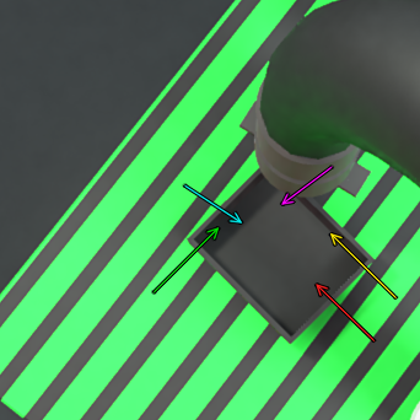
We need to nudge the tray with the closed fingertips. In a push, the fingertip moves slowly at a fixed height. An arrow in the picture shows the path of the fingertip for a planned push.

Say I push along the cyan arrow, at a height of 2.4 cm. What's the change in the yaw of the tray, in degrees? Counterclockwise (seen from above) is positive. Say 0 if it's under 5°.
0
